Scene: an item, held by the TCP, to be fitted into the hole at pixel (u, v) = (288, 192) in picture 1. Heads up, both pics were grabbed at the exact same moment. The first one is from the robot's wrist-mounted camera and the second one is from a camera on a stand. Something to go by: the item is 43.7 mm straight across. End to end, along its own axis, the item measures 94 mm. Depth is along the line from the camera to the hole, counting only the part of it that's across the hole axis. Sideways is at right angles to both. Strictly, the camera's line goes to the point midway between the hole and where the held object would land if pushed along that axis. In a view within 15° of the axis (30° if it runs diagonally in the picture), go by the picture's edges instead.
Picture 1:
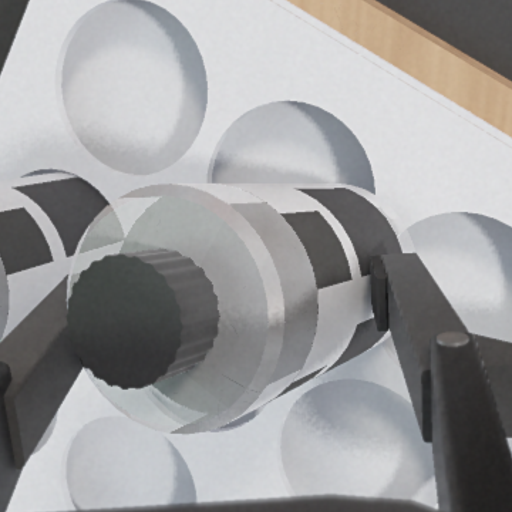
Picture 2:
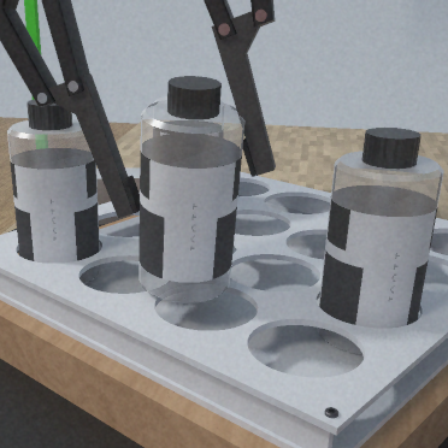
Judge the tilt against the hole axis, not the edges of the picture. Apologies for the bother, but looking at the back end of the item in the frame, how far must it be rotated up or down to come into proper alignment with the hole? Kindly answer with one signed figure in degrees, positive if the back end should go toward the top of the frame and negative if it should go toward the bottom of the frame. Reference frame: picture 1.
-6°
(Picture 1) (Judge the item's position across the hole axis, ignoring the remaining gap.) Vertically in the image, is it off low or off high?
Low
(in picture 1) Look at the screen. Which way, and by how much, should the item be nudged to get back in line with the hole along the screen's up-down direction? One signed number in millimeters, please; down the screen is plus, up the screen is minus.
-23 mm
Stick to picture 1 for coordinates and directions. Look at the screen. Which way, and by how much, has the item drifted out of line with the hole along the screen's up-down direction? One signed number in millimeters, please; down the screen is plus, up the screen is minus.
+23 mm
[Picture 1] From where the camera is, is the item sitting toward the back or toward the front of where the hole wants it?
front
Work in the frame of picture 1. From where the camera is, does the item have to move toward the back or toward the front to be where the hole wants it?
back
